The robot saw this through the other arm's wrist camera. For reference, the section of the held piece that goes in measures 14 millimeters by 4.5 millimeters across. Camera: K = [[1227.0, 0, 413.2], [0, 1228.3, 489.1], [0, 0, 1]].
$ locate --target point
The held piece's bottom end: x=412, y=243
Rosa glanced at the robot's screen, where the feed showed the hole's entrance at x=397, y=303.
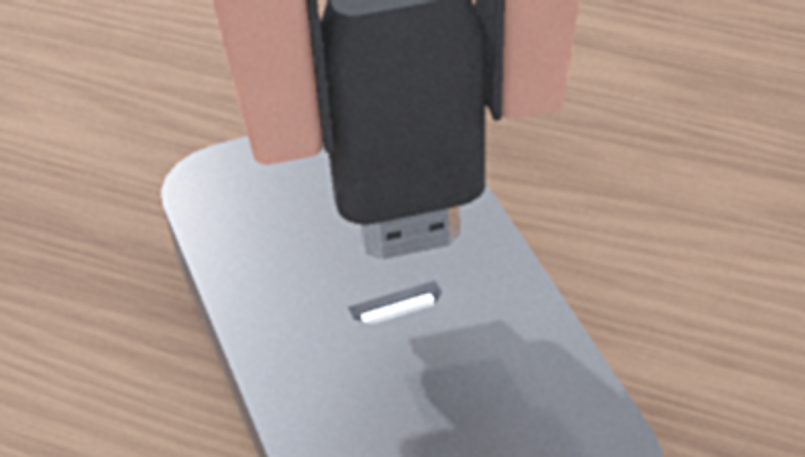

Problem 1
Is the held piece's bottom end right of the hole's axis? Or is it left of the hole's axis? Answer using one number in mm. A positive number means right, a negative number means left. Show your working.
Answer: Tip at x=412, y=243, hole at x=397, y=303
Gap along the axis ≈ 11.5 mm
Pushed straight in, it lands at x=415, y=301
Its miss has a component of 18.1 px right
Scale that way ≈ 6.6 px/mm
Offset = 18.1 / 6.6 = 2.7 mm
=> 2.7
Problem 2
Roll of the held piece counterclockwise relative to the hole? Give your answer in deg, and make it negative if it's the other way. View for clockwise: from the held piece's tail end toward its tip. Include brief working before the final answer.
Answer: Across its tip, its midline runs from x=365, y=253 to x=459, y=233
Matched to the hole, that would run from x=367, y=257 to x=457, y=229
So it's rolled about 7° clockwise
=> -7
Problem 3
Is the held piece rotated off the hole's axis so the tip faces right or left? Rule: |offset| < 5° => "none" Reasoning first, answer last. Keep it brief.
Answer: Tip at x=412, y=243
30 mm back along its center line: x=401, y=61
If it were straight, that would be at x=404, y=60
The difference has a component of 3.0 px left
At about 8.04 px/mm, that's 3.0 / 8.04 = 0.4 mm
Its tail end leans asin(0.4 / 30) = 1° that way, so its tip points right
=> none
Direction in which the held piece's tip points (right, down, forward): [0.05, 0.60, 0.80]
